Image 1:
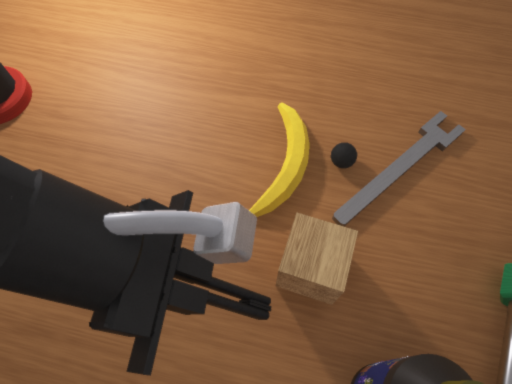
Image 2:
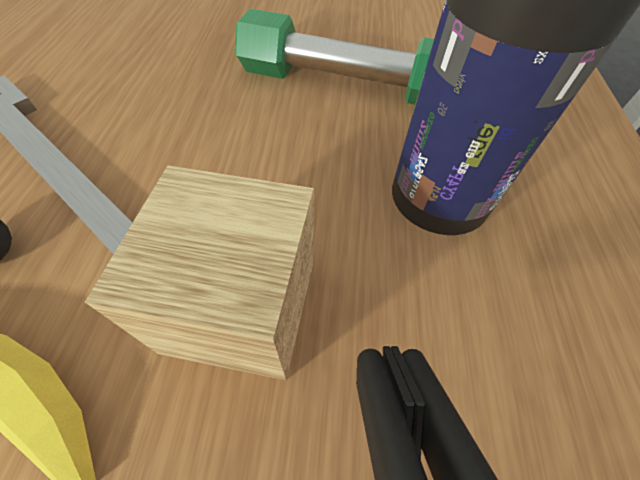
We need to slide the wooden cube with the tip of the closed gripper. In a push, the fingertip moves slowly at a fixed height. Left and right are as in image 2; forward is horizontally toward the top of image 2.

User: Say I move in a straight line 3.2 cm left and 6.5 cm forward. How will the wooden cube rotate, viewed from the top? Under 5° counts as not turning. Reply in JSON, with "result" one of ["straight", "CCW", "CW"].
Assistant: {"result": "CCW"}
